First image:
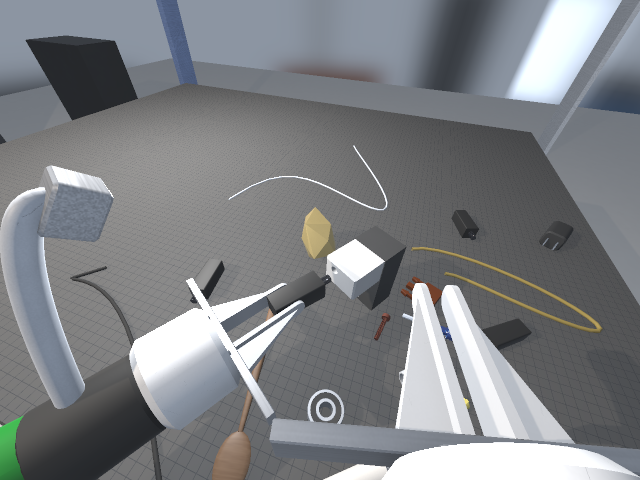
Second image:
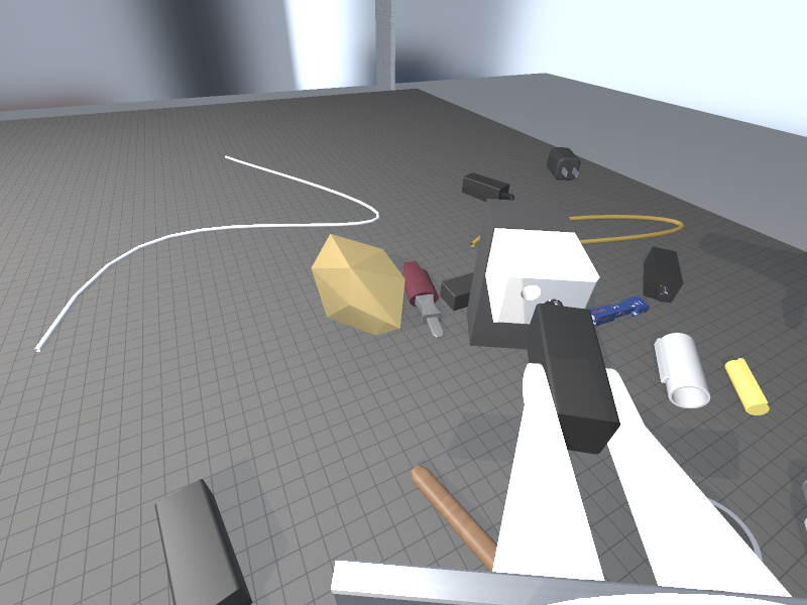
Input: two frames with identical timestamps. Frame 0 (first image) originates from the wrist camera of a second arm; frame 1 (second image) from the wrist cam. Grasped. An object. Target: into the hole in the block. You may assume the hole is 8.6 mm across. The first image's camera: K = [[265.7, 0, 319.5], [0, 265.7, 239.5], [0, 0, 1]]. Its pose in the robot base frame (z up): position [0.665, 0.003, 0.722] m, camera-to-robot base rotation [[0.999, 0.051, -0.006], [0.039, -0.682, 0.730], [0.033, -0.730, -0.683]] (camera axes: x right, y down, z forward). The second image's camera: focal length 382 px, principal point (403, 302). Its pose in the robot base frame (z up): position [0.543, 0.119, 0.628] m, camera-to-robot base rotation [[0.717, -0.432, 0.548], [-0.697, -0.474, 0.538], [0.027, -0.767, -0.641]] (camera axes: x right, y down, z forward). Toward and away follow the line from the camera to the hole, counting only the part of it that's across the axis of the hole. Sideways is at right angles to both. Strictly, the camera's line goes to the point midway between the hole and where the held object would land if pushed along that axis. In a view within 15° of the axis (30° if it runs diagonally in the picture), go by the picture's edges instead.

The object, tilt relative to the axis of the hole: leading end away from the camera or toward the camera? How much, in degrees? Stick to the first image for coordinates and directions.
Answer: 4° toward
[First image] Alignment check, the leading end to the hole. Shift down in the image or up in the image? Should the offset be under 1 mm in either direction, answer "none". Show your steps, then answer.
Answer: Leading end at (329, 278), hole at (334, 270)
Gap along the axis ≈ 12.0 mm
Pushed straight in, it lands at (338, 272)
Its miss has a component of 3.9 px down in the image
Scale that way ≈ 1.04 px/mm
Offset = 3.9 / 1.04 = 3.8 mm
=> up
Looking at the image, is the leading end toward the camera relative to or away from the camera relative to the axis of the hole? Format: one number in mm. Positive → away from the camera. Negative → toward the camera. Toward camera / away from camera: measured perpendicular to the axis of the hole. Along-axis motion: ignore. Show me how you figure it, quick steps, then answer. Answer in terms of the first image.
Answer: The first image: leading end at (329, 278), hole at (334, 270)
The second image: leading end at (552, 305), hole at (530, 292)
Let g be the gap along the axis, d the offset away from the first image's camera, and s the offset downward in the first image
s ≈ 3.7 mm
In the first image it looks 7.9 mm out along the axis: 0.88 g + 0.47 d = 7.9
In the second image it looks 6.8 mm across the axis (right is positive): -0.83 d + 0.56 s = 6.8
Solving: g = 12.0 mm, d = -5.7 mm
=> -5.7
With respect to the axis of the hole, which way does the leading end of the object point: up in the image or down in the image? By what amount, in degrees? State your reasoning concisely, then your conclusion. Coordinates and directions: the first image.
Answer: Leading end at (329, 278)
50 mm back along its center line: (282, 304)
If it were straight, that would be at (284, 307)
The difference has a component of 4.1 px up in the image
At about 1.19 px/mm, that's 4.1 / 1.19 = 3.4 mm
Its rear end leans asin(3.4 / 50) = 4° that way, so its leading end points down in the image
=> 4° down
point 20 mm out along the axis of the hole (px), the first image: (318, 280)
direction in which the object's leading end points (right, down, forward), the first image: [0.83, -0.39, 0.41]
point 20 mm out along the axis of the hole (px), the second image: (540, 323)
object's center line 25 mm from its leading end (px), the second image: (561, 350)
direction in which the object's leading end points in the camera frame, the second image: [0.16, -0.65, 0.74]
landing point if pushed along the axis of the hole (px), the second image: (546, 288)
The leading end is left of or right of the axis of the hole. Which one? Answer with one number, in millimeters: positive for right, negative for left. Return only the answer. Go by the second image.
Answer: 6.8
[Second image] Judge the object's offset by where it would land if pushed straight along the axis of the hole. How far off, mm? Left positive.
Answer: -6.8 mm
